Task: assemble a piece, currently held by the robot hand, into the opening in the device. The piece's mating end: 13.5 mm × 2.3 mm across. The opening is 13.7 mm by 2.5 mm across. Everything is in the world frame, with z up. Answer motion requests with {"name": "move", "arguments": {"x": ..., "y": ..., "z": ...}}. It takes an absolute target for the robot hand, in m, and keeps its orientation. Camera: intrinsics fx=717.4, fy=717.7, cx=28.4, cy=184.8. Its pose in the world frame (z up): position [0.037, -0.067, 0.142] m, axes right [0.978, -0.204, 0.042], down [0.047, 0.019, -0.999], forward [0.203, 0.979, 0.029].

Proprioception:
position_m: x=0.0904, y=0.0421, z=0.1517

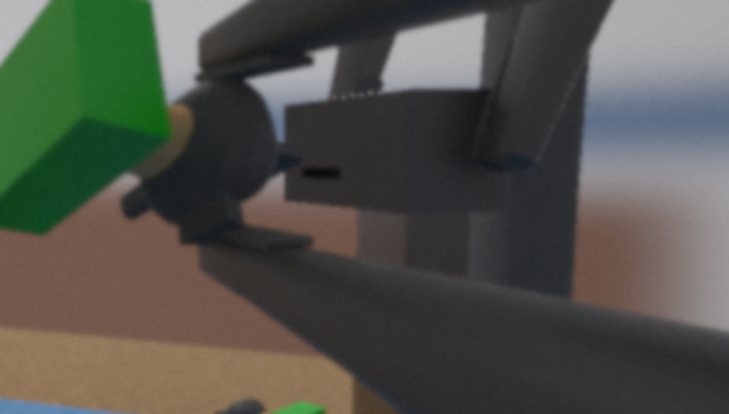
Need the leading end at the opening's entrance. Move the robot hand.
{"name": "move", "arguments": {"x": 0.1172, "y": 0.0693, "z": 0.1537}}
